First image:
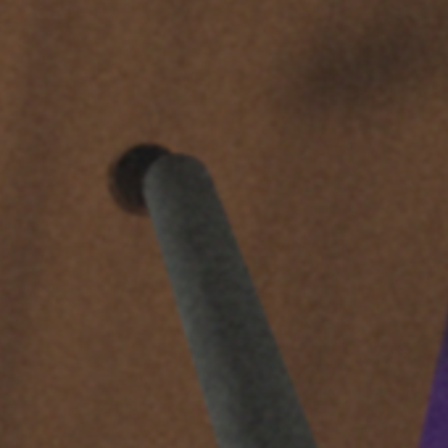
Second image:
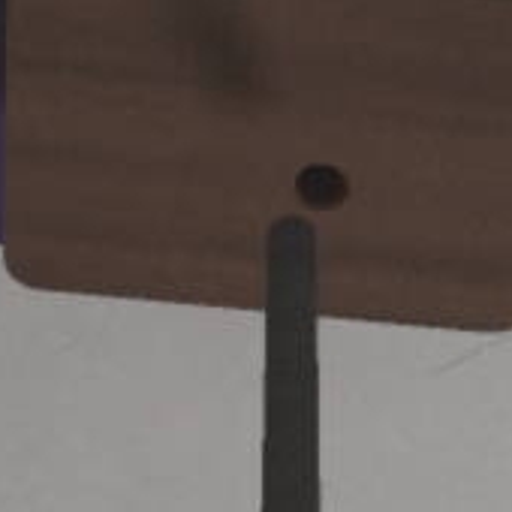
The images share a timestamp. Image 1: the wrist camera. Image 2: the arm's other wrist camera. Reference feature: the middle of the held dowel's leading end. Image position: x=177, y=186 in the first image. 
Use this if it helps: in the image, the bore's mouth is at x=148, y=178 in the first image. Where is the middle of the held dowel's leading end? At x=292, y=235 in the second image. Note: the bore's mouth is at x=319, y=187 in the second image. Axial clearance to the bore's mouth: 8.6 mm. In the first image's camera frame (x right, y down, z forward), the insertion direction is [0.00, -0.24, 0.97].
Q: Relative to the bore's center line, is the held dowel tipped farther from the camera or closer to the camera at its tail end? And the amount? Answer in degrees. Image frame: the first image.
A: Farther, 1 degree
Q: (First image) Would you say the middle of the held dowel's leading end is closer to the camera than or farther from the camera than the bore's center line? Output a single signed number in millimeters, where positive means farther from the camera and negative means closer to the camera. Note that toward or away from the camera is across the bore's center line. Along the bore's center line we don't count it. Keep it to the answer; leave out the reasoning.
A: -2
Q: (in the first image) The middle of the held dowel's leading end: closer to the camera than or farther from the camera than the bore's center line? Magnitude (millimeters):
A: Closer, 2 mm
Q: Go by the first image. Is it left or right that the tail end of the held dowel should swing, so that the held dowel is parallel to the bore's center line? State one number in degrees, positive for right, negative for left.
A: -3
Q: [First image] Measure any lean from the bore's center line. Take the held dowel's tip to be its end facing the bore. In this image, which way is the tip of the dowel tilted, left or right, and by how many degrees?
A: Left, 3 degrees
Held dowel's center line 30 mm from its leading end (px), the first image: x=247, y=390
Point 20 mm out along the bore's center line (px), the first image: x=166, y=290
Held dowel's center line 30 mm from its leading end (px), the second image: x=290, y=472
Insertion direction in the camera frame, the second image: [-0.03, -0.68, 0.73]
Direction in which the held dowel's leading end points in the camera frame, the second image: [-0.04, -0.65, 0.76]
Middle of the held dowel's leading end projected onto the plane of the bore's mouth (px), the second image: x=292, y=175
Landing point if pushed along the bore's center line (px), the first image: x=169, y=143
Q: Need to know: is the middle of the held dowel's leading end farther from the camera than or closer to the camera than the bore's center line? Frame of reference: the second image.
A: Closer
